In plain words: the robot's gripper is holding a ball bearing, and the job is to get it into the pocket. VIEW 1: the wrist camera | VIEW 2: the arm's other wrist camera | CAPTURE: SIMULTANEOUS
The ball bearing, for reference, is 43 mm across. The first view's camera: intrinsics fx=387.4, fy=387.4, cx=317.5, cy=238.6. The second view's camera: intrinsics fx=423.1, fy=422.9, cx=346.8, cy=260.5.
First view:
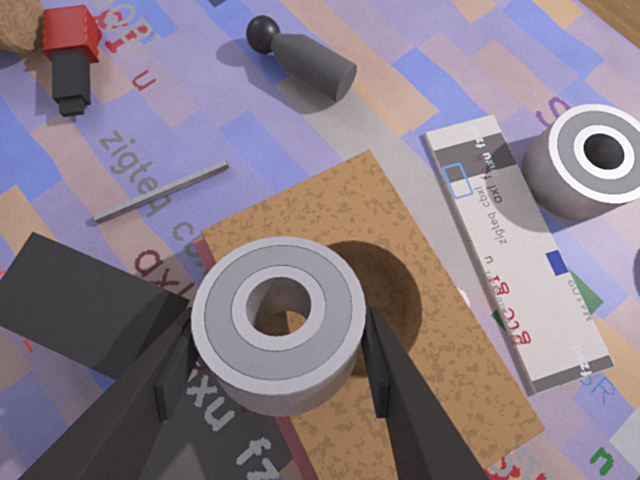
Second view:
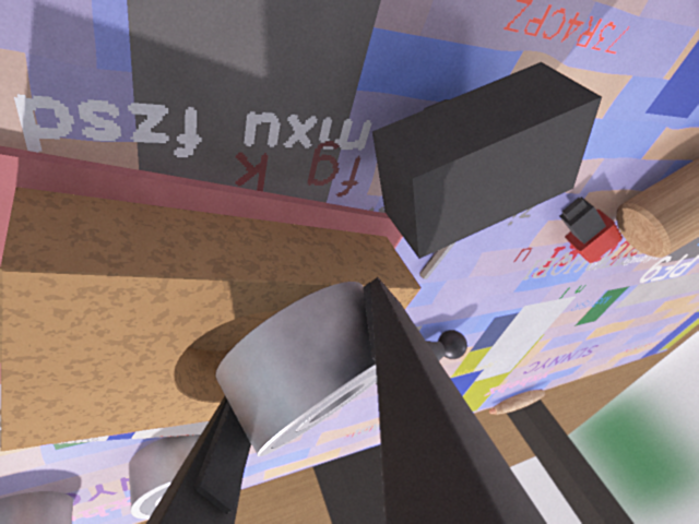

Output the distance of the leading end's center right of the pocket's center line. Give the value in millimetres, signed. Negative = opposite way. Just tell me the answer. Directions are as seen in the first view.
-21.1
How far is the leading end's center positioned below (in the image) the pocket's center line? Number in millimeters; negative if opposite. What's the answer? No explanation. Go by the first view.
9.6
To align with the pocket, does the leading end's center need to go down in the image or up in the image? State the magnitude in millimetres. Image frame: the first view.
up, 9.6 mm
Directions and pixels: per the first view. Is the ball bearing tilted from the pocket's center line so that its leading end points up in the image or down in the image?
down
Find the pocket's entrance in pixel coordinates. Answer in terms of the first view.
[353, 306]
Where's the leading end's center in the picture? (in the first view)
[284, 336]
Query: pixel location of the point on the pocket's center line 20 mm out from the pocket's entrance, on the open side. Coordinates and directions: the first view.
[361, 298]
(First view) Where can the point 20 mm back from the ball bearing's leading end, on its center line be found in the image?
[278, 305]
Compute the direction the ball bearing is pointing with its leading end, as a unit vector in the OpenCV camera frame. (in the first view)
[0.01, 0.59, 0.81]
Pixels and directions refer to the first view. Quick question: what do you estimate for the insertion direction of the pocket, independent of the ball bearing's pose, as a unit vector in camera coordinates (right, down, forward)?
[-0.02, 0.27, 0.96]
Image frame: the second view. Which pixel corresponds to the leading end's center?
[294, 334]
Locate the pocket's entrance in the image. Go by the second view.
[252, 360]
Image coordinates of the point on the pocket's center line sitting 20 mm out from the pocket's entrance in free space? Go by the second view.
[270, 422]
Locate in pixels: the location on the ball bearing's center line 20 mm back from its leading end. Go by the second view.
[337, 401]
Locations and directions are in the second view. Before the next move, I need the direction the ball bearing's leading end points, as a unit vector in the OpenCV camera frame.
[-0.56, -0.76, 0.33]
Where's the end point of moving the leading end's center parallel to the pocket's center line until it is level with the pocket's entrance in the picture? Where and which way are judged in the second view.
[284, 308]
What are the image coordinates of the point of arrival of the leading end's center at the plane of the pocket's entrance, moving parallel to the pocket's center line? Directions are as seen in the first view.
[286, 337]
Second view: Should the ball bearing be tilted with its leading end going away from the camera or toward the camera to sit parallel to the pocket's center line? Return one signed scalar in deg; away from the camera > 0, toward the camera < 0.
17
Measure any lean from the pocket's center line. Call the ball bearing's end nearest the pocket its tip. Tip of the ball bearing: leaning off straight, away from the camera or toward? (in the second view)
Toward
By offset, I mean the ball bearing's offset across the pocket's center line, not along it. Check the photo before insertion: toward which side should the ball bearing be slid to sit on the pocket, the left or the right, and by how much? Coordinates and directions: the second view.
The left, 13.0 mm
